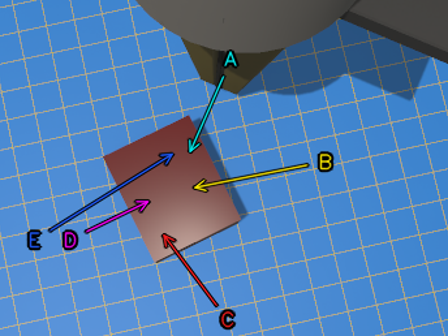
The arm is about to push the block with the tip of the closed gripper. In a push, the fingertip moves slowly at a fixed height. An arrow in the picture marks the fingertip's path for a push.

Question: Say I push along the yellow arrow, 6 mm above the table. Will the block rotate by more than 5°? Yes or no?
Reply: No
